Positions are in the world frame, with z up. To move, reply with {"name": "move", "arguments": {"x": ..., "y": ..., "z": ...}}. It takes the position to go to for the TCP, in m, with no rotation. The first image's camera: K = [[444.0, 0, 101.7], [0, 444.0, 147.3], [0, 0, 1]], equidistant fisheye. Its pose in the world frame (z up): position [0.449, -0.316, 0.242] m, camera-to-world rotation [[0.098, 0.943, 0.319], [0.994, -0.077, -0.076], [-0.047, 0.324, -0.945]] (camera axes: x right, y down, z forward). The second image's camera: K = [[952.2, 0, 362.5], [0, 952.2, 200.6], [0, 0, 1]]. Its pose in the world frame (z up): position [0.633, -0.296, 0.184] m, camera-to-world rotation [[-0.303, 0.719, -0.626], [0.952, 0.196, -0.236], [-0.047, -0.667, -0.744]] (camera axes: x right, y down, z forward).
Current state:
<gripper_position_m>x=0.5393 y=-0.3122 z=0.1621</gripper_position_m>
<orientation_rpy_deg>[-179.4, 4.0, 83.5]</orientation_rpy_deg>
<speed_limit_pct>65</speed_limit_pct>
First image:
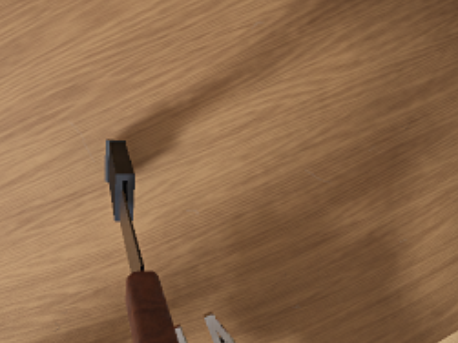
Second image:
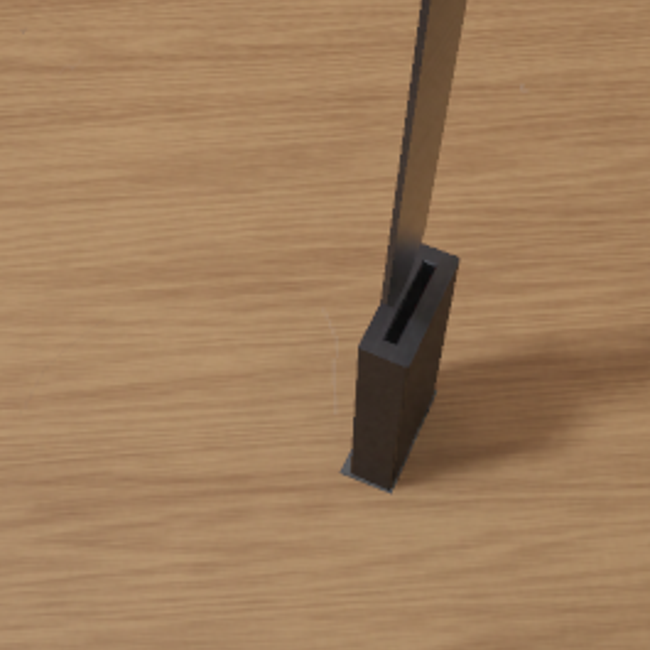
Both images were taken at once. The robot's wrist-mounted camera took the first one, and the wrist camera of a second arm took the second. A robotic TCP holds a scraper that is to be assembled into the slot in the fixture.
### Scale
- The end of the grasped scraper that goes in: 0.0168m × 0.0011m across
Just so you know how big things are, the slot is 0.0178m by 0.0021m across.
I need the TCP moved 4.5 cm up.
{"name": "move", "arguments": {"x": 0.5393, "y": -0.3122, "z": 0.2071}}

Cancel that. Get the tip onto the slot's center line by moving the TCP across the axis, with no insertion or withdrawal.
{"name": "move", "arguments": {"x": 0.5394, "y": -0.3100, "z": 0.1619}}
